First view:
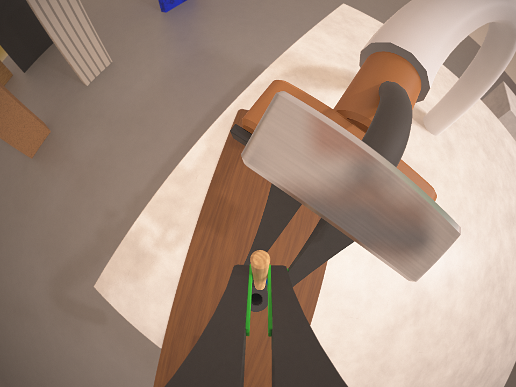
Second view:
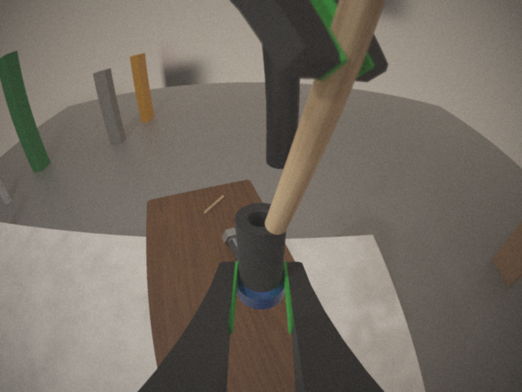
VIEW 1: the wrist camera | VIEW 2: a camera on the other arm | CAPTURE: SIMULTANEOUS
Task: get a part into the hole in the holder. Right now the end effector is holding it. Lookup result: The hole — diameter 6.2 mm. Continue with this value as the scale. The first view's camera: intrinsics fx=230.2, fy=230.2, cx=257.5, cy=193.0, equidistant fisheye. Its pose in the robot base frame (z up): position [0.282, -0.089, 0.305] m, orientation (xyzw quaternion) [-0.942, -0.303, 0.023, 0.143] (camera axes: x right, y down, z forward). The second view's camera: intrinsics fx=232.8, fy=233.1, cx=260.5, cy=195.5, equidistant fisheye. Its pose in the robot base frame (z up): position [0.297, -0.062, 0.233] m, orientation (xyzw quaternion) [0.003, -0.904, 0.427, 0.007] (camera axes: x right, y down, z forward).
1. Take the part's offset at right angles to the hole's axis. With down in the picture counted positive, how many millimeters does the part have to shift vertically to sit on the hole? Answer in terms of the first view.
8.0 mm

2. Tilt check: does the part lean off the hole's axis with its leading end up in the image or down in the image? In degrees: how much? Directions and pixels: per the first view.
down, 19°

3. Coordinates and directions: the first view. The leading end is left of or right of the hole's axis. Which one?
right

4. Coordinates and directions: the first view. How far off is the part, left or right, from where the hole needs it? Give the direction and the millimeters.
1.9 mm right

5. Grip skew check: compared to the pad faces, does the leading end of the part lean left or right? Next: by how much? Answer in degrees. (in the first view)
0°

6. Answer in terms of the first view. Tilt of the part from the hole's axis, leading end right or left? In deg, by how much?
0°
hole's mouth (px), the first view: [255, 299]
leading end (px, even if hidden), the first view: [259, 285]
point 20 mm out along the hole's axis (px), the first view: [254, 312]
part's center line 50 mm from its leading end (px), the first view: [260, 262]
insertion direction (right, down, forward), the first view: [0.01, 0.18, 0.98]
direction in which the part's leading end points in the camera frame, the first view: [0.01, 0.49, 0.87]
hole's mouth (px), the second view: [261, 217]
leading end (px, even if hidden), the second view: [275, 226]
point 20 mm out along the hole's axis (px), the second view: [261, 139]
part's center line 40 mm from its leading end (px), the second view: [355, 19]
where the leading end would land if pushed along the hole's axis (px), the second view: [274, 239]
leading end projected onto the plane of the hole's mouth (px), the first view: [259, 283]
